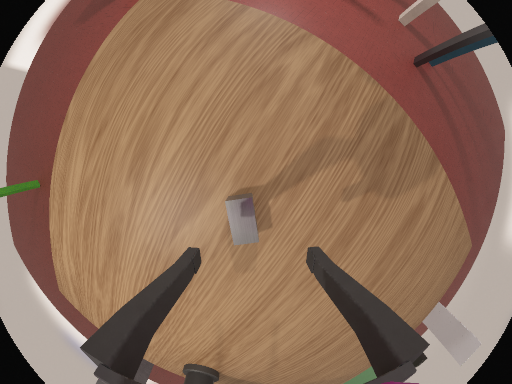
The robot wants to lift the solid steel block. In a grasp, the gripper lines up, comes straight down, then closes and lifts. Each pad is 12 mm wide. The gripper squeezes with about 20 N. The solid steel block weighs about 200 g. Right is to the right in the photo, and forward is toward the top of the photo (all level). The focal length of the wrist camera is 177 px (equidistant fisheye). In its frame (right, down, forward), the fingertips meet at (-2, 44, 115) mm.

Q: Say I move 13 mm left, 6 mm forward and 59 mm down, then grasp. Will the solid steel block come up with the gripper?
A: Yes.

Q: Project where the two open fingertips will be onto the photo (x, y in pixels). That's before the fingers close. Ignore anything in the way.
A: (203, 219) and (277, 219)
